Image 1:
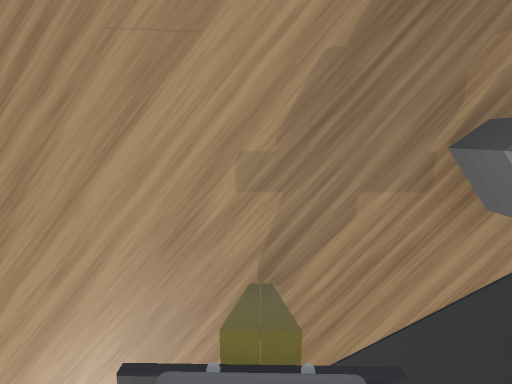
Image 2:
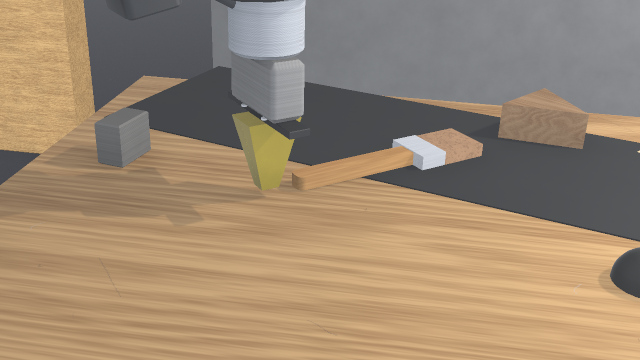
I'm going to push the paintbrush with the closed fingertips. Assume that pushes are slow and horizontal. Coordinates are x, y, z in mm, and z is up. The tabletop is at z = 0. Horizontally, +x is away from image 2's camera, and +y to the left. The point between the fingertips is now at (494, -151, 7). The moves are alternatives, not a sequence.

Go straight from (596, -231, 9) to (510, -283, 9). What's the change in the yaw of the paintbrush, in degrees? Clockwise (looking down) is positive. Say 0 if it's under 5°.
-46

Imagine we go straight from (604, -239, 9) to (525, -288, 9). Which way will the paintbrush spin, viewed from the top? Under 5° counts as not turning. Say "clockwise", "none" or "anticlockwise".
anticlockwise

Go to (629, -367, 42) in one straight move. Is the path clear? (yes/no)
no

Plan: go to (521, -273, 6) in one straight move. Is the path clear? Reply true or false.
false

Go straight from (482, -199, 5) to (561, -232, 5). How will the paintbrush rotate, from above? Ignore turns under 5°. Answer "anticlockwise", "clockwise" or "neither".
clockwise

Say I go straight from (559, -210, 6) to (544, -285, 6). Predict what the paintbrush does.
It slides, and turns counterclockwise by about 35° (seen from above).
